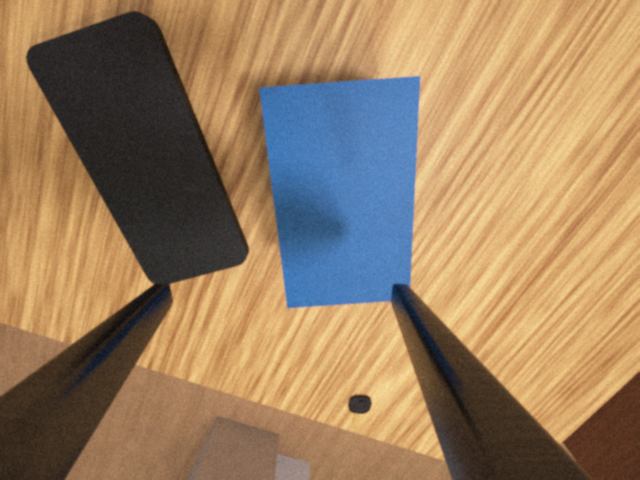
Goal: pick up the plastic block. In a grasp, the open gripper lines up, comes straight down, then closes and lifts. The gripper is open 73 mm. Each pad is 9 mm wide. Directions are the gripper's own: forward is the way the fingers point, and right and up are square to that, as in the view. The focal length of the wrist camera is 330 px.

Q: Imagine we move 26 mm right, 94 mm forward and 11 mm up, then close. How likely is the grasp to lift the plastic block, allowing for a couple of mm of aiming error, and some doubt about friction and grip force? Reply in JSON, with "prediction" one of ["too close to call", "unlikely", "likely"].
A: {"prediction": "likely"}

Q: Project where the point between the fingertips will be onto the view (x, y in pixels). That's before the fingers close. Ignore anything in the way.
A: (341, 189)

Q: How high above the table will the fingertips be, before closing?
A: 41 mm
